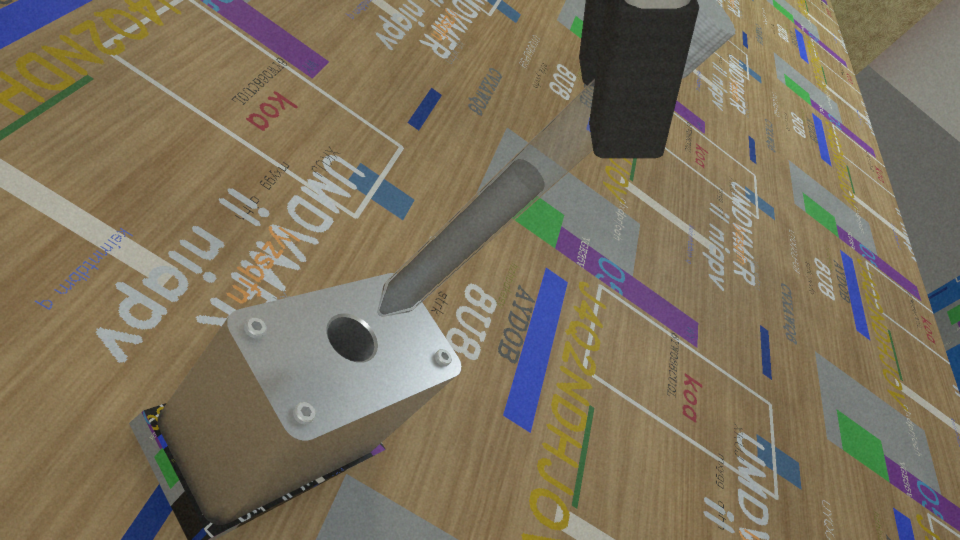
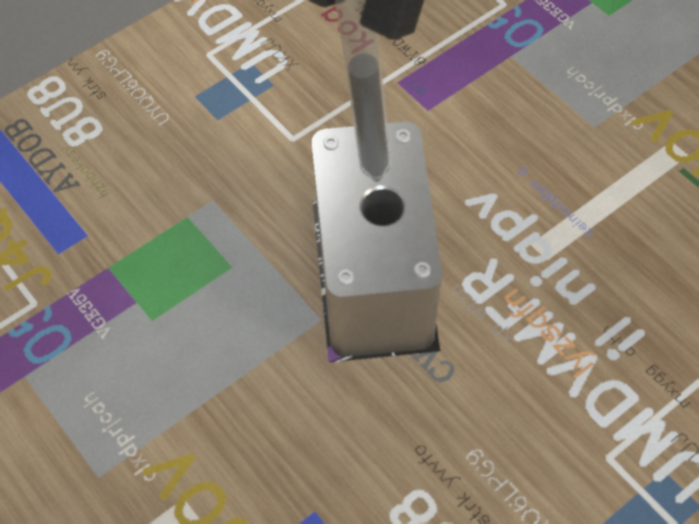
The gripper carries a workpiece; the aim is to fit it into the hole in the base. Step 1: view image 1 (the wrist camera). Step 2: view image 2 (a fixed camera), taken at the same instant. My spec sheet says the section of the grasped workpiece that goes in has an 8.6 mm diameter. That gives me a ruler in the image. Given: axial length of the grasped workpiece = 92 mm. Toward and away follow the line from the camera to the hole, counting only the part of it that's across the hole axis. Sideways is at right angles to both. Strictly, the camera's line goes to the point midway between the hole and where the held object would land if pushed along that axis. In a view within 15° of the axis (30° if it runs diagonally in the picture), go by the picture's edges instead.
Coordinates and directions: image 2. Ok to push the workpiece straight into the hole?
No. Swing the workpiece's back end 4° right, pivoting on its leading end. Shift the workpiece 1.7 mm right. Then guide it straight in.
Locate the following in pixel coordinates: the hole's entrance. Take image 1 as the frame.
(352, 337)
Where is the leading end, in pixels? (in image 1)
(381, 312)
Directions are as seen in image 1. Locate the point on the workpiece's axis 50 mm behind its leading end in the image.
(525, 178)
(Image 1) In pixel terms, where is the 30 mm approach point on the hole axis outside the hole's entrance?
(421, 262)
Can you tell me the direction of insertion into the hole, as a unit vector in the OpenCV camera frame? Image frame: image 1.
[-0.58, 0.58, 0.57]
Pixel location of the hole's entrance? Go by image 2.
(382, 206)
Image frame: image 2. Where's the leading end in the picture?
(377, 178)
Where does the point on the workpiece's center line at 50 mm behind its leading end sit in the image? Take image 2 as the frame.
(363, 68)
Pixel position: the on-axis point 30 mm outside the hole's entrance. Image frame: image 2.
(384, 149)
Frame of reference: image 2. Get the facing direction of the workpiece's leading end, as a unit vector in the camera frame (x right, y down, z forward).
[0.09, 0.47, 0.88]
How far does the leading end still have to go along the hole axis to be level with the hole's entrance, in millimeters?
13.4 mm
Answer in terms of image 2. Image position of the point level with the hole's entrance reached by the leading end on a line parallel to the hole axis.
(376, 202)
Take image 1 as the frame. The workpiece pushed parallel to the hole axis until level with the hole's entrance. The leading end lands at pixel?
(352, 344)
